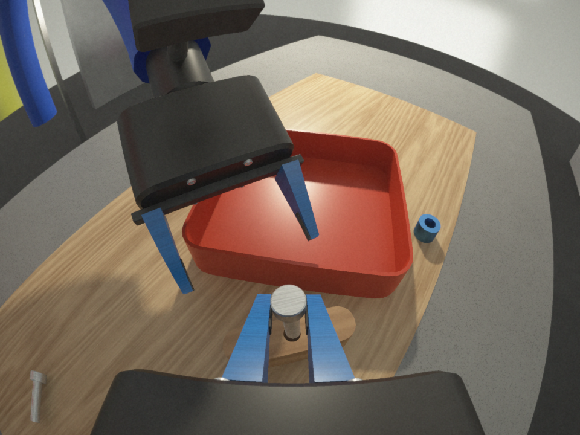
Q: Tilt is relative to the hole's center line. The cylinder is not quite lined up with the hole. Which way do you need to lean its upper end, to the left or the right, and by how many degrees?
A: To the right, 4°
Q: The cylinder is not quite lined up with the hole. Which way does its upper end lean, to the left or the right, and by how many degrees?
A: To the left, 4°
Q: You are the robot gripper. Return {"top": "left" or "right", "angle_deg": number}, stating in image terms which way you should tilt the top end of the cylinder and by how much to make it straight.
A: {"top": "right", "angle_deg": 4}
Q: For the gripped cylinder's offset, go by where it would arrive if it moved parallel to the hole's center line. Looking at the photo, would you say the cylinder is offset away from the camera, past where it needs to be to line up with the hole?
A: No
